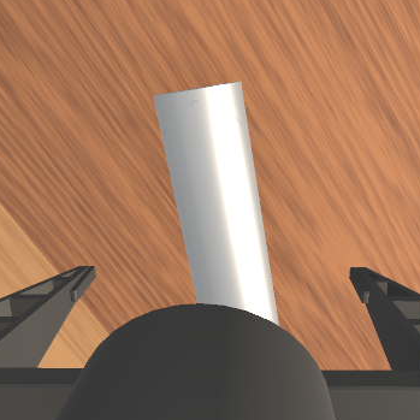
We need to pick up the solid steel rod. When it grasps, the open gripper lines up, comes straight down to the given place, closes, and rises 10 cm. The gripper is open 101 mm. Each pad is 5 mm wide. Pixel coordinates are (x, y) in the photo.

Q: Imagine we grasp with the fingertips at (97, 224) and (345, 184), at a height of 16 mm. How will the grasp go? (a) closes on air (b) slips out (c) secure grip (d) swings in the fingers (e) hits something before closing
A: c
